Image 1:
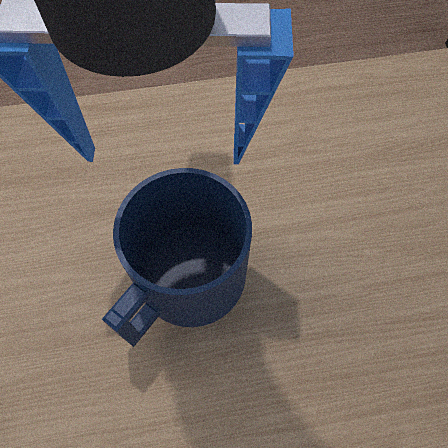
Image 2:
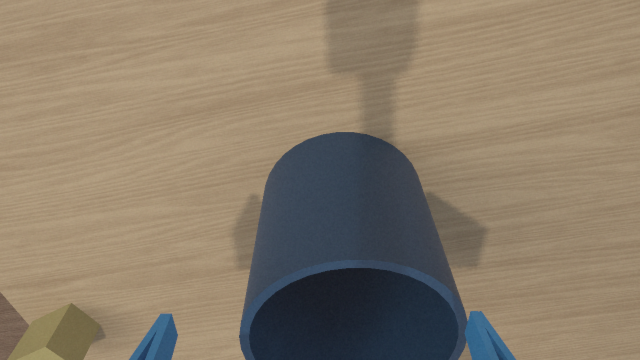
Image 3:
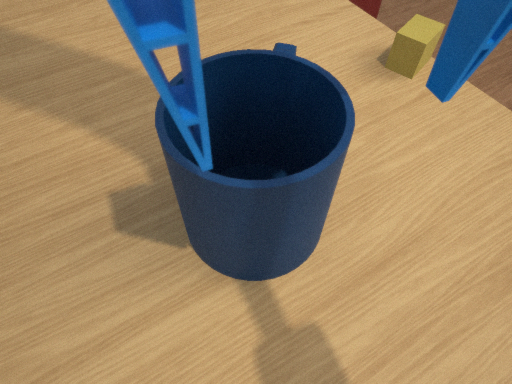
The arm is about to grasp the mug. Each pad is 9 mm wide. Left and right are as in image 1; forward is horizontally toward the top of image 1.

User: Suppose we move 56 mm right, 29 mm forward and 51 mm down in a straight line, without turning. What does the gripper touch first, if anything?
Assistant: Nothing
